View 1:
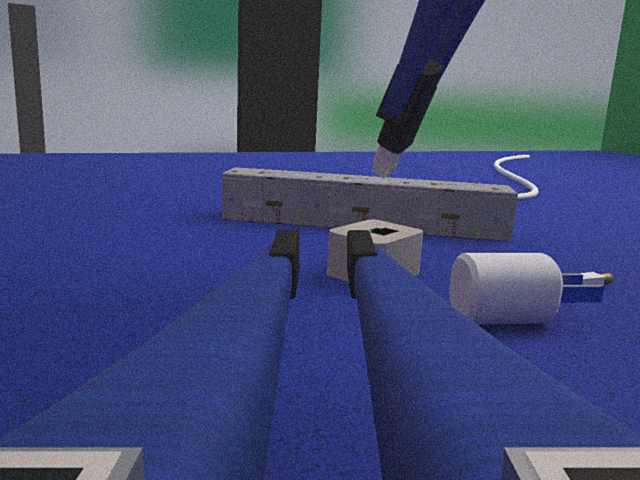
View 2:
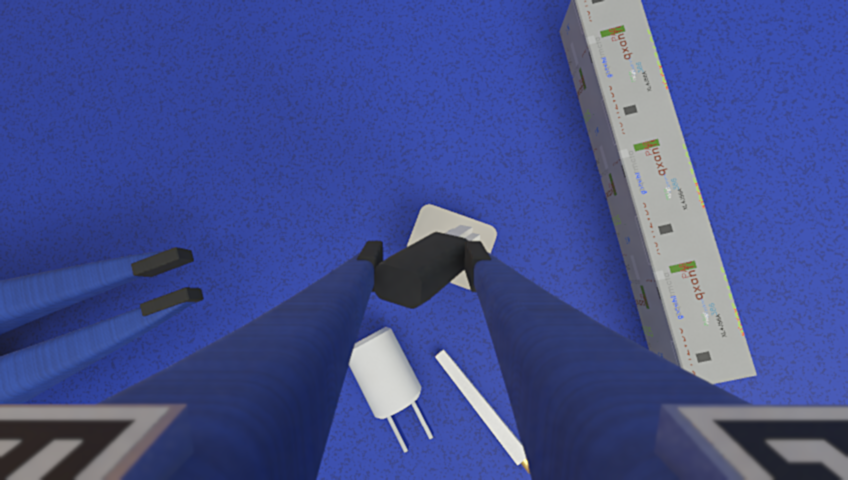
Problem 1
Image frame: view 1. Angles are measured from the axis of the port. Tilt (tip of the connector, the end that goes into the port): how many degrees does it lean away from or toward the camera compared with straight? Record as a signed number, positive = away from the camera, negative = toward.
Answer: 27°
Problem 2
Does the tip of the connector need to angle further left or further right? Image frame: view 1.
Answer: Further right
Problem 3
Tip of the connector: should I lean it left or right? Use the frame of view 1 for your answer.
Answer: Right.
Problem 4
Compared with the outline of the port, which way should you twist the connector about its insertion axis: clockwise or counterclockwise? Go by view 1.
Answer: Twist it clockwise.
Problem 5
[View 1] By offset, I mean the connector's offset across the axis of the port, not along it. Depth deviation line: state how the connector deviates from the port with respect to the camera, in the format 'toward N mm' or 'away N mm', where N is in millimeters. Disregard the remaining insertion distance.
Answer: away 8 mm
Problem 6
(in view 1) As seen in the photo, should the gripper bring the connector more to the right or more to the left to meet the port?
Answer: It should bring it more to the right.
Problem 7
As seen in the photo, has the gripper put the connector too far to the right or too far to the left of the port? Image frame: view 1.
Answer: It has put it too far to the left.
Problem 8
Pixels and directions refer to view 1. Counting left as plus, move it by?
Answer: -2 mm
